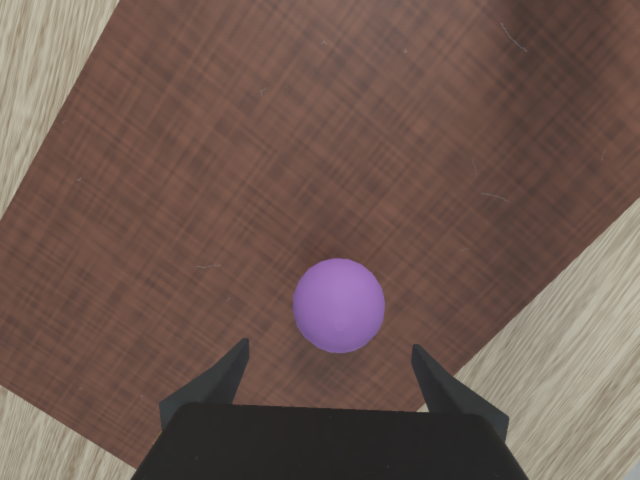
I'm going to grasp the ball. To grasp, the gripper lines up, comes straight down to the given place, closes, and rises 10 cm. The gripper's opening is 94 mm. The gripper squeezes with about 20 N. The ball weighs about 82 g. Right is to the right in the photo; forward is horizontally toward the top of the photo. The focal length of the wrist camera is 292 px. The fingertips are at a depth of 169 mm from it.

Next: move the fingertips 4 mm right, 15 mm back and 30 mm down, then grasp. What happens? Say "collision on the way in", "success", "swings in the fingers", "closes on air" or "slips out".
slips out

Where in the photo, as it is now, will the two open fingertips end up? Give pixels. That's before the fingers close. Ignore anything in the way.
(267, 341) and (403, 346)

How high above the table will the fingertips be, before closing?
41 mm
